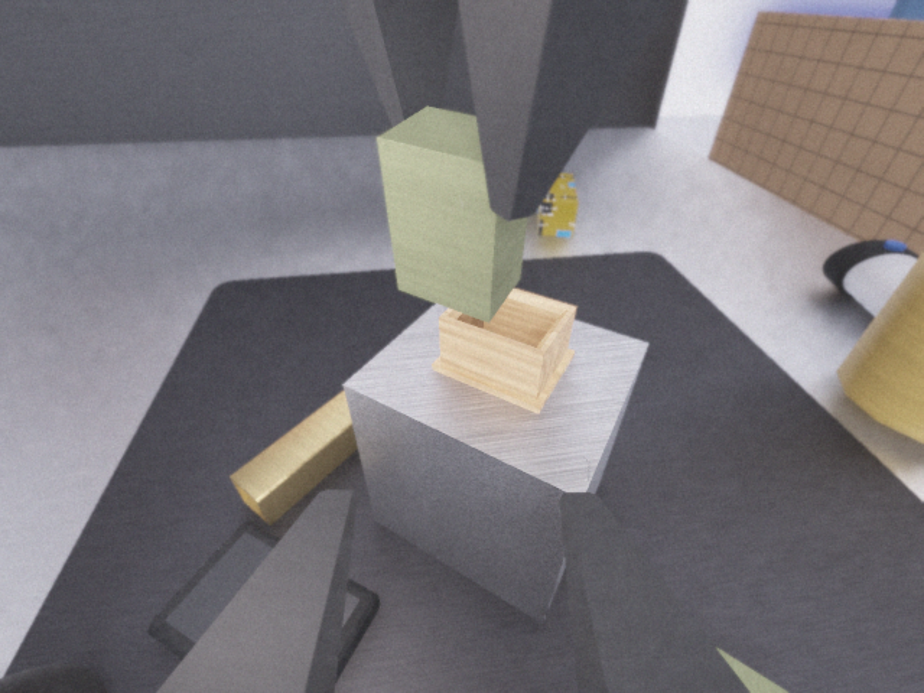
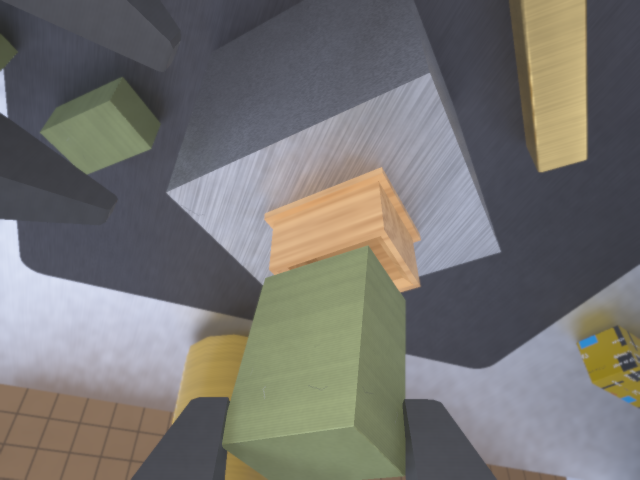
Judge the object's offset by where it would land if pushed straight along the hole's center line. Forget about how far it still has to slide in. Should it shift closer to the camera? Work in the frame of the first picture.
No
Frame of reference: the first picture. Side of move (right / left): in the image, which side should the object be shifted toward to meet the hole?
Right
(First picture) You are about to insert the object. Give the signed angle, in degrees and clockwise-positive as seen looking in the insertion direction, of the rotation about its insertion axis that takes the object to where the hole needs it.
+2.4°
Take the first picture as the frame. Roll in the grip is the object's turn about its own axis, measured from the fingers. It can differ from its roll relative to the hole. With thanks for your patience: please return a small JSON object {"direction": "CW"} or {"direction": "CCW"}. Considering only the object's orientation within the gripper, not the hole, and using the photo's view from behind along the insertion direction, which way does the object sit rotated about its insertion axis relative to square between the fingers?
{"direction": "CCW"}
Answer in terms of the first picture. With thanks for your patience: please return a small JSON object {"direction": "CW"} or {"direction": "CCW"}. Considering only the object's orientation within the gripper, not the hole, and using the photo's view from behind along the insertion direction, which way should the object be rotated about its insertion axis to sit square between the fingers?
{"direction": "CW"}
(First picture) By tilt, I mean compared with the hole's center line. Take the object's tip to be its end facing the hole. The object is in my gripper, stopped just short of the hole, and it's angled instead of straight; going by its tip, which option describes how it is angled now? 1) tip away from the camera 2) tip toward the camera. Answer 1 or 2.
1
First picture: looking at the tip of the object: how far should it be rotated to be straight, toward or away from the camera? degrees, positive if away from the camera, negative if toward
-8.3°
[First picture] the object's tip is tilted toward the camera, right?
no
